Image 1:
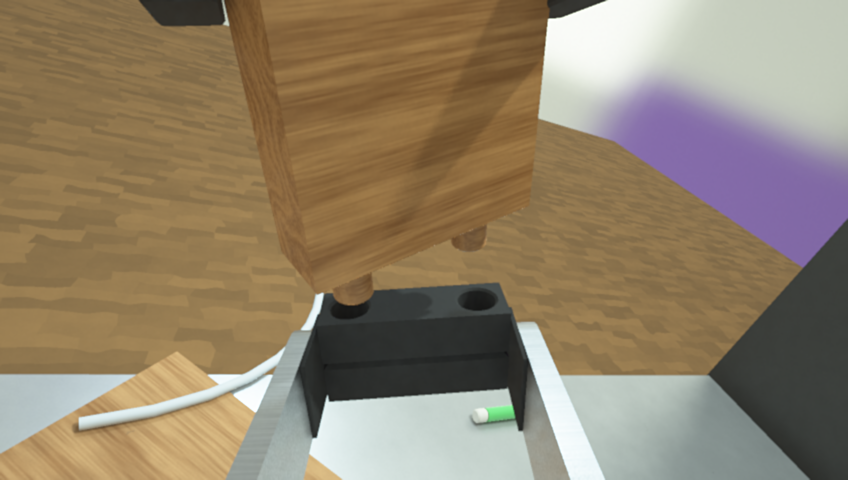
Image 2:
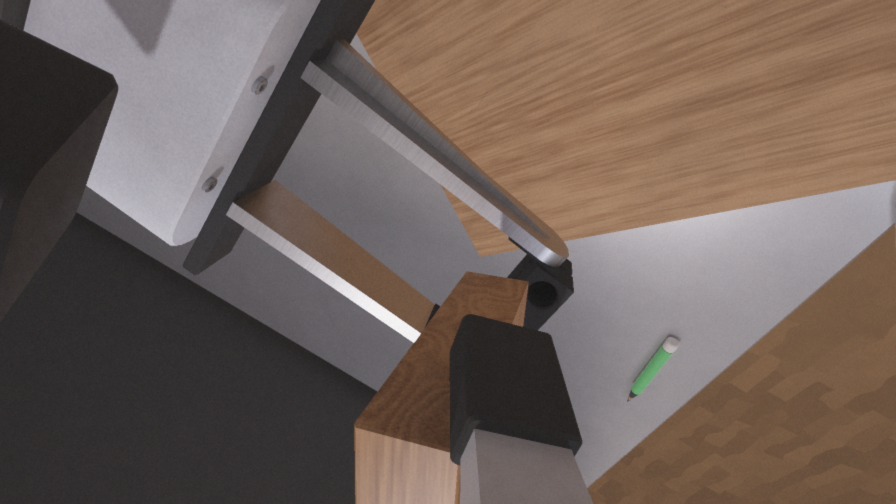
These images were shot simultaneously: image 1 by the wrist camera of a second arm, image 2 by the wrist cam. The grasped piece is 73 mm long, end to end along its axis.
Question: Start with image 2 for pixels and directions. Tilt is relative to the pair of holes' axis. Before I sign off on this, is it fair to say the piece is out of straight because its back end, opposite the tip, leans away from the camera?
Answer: No
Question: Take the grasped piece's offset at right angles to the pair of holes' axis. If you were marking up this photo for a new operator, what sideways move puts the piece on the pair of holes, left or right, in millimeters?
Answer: Right, 3.8 mm
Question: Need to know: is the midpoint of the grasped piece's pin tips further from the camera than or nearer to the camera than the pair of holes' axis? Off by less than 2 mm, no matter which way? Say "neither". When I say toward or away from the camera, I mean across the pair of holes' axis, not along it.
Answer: neither
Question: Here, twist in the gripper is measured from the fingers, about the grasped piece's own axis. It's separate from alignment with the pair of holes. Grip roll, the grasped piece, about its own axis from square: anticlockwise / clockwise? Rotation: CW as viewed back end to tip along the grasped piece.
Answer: Anticlockwise
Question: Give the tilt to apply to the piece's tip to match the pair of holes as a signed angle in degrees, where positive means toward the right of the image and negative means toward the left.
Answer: -6°
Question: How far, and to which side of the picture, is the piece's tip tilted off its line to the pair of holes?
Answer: 6° to the right
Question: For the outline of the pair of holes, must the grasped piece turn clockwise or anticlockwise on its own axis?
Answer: Clockwise
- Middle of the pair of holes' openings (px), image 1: [413, 302]
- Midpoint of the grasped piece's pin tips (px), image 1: [415, 267]
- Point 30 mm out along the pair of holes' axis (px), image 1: [407, 180]
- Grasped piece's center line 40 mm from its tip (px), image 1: [405, 76]
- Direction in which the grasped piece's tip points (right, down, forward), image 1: [0.03, 0.84, 0.55]
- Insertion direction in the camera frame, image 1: [0.03, 0.90, 0.44]
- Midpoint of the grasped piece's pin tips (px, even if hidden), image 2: [496, 342]
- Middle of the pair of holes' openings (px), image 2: [511, 327]
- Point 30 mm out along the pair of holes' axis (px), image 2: [502, 389]
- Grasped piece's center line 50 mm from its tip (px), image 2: [445, 462]
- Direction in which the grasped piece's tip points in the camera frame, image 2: [0.29, -0.32, 0.90]
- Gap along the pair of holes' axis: 11.7 mm
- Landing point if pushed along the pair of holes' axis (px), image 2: [500, 322]
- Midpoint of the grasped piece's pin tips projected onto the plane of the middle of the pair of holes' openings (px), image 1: [417, 312]
